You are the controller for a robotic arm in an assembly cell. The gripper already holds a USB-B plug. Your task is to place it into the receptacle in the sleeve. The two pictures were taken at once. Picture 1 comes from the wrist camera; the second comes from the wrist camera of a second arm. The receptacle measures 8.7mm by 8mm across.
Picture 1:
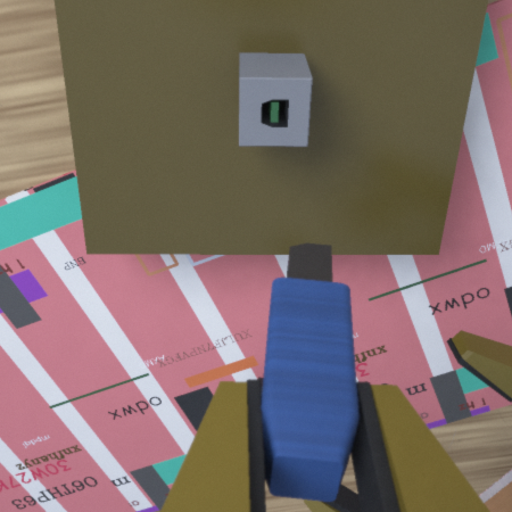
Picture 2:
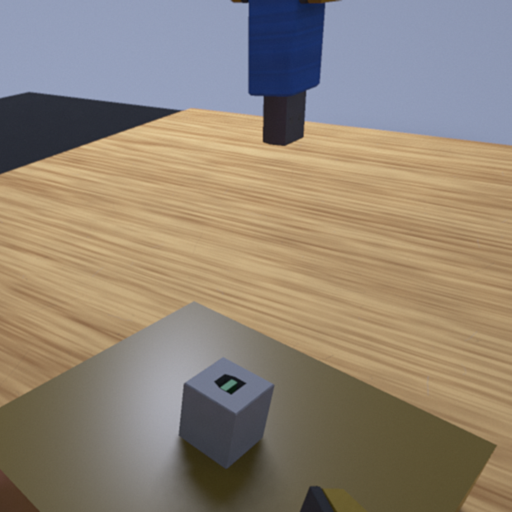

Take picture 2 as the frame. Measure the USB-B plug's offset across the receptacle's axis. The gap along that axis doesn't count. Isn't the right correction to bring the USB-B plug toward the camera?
Yes
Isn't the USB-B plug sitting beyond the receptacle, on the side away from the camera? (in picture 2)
Yes
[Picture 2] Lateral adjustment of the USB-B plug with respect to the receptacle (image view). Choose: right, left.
Left
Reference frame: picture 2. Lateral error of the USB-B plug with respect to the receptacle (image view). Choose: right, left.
Right
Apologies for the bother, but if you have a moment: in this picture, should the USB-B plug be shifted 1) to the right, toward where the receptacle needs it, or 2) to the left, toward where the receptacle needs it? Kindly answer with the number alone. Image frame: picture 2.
2
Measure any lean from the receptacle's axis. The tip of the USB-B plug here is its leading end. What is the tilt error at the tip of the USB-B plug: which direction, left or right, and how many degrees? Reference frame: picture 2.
Right, 8°
